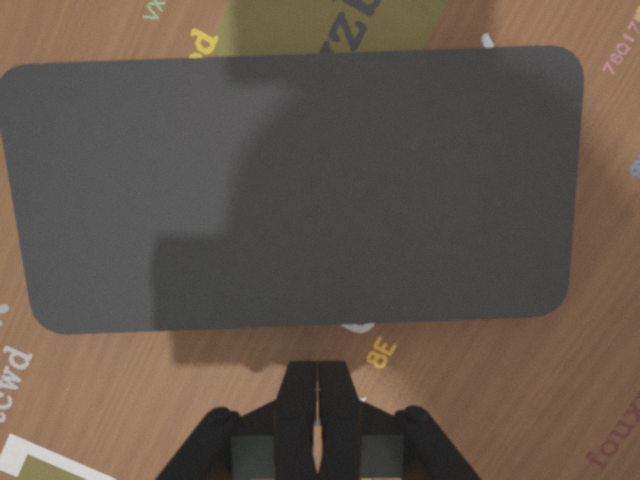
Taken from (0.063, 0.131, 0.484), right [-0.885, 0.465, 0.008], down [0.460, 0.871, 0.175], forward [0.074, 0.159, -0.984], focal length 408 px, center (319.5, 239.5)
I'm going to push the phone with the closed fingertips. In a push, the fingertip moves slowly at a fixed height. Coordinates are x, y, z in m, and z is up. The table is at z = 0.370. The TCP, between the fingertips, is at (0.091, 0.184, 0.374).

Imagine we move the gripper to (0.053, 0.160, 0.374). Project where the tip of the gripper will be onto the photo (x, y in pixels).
(400, 243)

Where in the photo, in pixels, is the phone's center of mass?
(296, 197)

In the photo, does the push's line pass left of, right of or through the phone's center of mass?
Right of it

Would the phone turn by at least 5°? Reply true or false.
true
